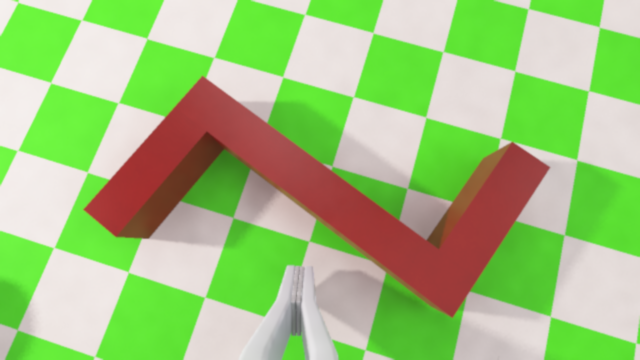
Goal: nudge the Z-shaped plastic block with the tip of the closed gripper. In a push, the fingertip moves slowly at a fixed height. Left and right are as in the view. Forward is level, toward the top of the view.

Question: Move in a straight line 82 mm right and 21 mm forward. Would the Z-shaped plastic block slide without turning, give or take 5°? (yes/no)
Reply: no
